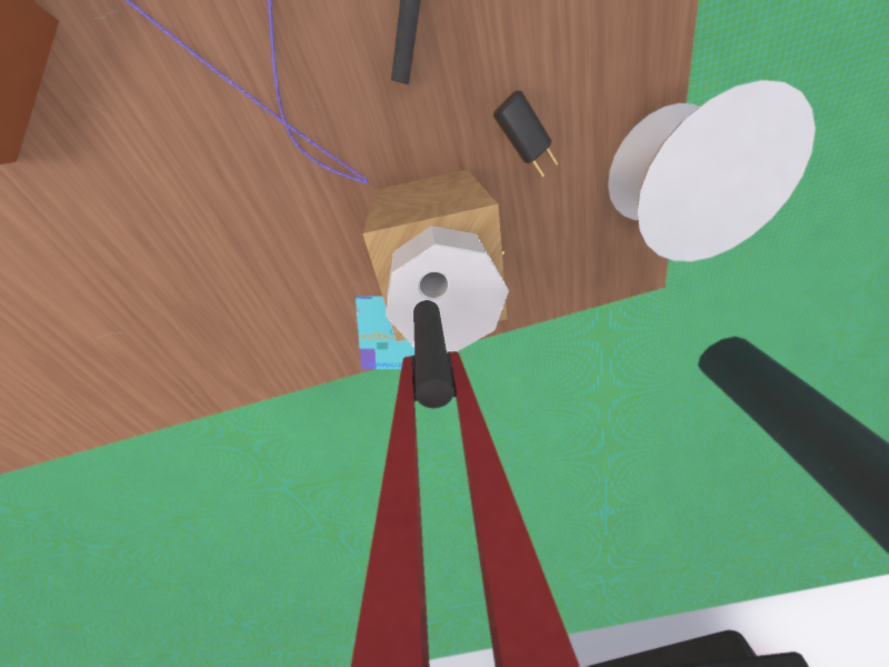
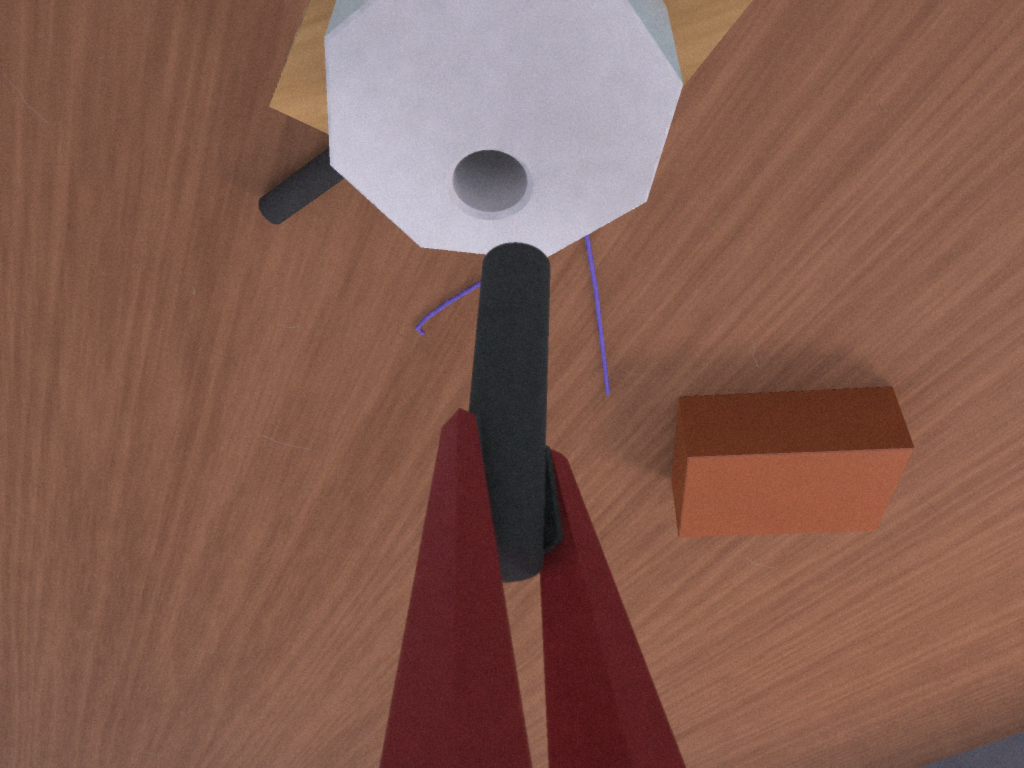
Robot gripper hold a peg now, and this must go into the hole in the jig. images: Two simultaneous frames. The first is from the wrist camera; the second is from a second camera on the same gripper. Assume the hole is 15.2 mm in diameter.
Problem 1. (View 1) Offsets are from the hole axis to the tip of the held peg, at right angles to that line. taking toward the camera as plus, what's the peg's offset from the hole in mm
-1.7 mm
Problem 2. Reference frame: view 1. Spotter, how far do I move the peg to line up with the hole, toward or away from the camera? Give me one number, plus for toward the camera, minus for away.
+1.7 mm
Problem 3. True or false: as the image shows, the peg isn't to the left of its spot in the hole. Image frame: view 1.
False
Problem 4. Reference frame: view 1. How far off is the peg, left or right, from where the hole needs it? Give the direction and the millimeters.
5.6 mm left
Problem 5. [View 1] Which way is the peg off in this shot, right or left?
It's off to the left.
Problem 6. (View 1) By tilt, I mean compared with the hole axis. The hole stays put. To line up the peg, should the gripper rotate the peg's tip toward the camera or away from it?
Rotate the tip 4° toward the camera.
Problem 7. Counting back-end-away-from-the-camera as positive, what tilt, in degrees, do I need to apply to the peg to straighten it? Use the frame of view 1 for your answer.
4 degrees
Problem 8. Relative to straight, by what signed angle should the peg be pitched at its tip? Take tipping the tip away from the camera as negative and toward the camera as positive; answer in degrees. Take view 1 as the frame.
+4°
